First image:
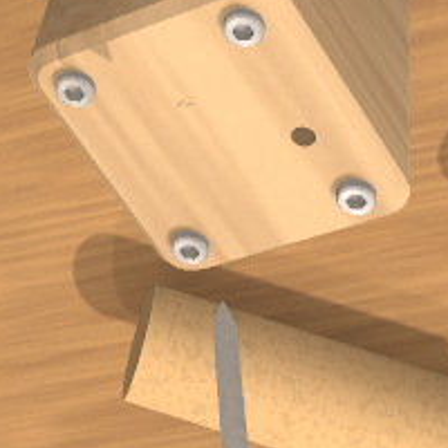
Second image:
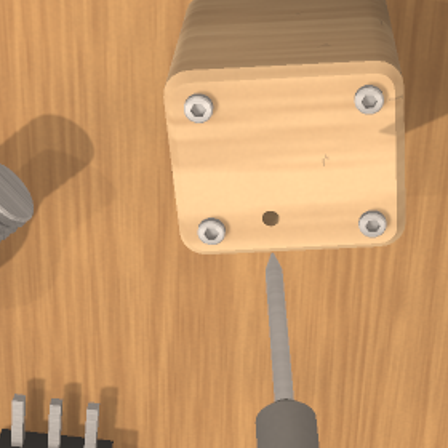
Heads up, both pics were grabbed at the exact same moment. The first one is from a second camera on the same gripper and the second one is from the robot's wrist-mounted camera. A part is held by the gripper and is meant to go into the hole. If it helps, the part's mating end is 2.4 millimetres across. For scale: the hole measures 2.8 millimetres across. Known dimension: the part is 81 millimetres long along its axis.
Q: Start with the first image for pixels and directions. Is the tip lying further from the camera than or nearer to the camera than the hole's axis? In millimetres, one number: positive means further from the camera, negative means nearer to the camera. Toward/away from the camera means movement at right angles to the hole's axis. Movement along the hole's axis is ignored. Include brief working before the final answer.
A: The first image: tip at (222, 302), hole at (303, 136)
The second image: tip at (272, 253), hole at (270, 218)
Let g be the gap along the axis, d the offset away from the first image's camera, and s the offset to the right in the first image
s ≈ -6.6 mm
In the first image it looks 17.3 mm out along the axis: 0.66 g + 0.75 d + 0.02 s = 17.3
In the second image it looks 4.9 mm out along the axis: 0.48 g - 0.39 d + 0.78 s = 4.9
Solving: g = 23.2 mm, d = 2.8 mm
=> 2.8
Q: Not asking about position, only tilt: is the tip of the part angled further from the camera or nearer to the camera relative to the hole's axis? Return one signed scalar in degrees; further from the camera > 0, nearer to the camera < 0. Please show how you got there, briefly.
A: If it were straight, the part would be seen about 48° from end-on
It's seen about 38° from end-on
Its back end leans 48 - 38 = 10° nearer to the camera, so its tip points further from the camera
=> 10
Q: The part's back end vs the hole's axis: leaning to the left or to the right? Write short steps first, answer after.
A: Tip at (222, 302)
10 mm back along its center line: (228, 371)
If it were straight, that would be at (212, 382)
The difference has a component of 15.1 px to the right
At about 10.65 px/mm, that's 15.1 / 10.65 = 1.4 mm
Its back end leans asin(1.4 / 10) = 8° that way, so its tip points to the left
=> Right
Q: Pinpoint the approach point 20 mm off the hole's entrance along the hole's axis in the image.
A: (292, 270)
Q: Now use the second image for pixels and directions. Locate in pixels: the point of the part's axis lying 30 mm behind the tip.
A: (285, 420)
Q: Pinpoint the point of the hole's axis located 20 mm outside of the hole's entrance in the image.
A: (267, 284)
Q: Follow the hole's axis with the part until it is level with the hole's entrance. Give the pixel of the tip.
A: (275, 179)
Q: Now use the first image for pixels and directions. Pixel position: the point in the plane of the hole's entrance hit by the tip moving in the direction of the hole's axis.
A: (242, 146)
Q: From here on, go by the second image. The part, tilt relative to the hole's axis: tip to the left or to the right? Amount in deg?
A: Left, 5°
